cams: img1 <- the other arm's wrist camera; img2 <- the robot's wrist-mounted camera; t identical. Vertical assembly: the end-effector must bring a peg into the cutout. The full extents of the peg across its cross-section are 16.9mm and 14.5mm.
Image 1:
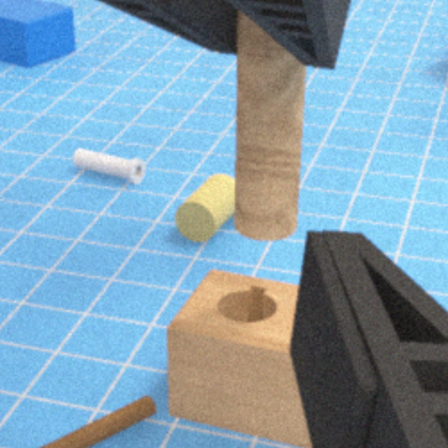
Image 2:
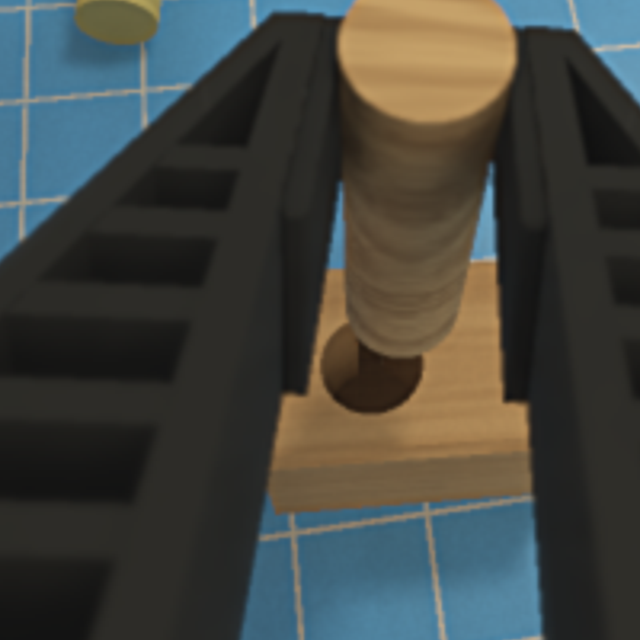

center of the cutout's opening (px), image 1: [247, 306]
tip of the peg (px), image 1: [265, 225]
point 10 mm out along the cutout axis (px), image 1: [247, 270]
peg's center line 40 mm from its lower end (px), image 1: [271, 57]
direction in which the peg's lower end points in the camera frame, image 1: [0.01, 0.83, 0.56]
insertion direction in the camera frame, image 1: [0.01, 0.85, 0.53]
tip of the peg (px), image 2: [402, 301]
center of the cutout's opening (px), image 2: [372, 364]
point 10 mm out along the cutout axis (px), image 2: [371, 339]
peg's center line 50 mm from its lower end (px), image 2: [421, 115]
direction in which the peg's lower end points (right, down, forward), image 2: [-0.11, 0.46, 0.88]
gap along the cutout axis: 22.9 mm
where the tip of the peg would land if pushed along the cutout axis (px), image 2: [400, 361]
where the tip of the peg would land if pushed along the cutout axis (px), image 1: [262, 309]
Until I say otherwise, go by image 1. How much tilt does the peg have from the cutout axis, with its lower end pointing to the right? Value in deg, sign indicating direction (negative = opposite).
0
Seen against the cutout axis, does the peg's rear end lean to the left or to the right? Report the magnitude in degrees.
0°
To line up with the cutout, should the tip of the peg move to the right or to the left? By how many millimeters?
left, 3.8 mm
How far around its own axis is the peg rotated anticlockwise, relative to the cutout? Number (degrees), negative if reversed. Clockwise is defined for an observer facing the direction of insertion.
-6
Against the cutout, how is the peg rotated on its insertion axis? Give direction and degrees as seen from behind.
Clockwise 6°
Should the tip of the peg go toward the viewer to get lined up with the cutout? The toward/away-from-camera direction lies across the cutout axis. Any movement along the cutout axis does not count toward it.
no
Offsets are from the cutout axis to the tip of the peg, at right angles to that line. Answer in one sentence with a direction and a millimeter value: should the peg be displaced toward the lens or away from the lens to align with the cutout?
It should be displaced 1.1 mm away from the lens.
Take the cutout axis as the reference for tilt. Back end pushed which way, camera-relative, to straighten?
Away from the camera.
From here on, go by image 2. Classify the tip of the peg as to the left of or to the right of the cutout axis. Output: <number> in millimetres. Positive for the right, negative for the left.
+4.0
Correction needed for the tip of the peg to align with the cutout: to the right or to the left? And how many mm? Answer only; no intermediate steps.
left, 4.0 mm
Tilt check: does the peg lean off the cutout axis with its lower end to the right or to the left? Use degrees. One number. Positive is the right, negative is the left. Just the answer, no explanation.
-1
